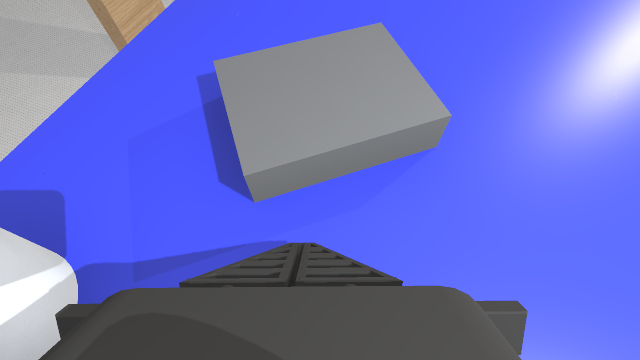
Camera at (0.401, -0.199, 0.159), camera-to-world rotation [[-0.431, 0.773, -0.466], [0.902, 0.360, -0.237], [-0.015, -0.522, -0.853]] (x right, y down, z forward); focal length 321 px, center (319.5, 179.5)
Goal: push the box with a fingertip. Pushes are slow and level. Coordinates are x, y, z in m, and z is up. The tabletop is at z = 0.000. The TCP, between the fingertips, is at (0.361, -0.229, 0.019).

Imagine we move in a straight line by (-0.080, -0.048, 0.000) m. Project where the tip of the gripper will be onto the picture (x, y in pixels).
(292, 101)

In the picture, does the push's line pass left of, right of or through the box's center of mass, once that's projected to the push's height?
Left of it

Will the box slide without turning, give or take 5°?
No

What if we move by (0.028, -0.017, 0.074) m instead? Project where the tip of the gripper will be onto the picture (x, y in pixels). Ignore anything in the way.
(160, 216)

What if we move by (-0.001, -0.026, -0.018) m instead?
(261, 239)
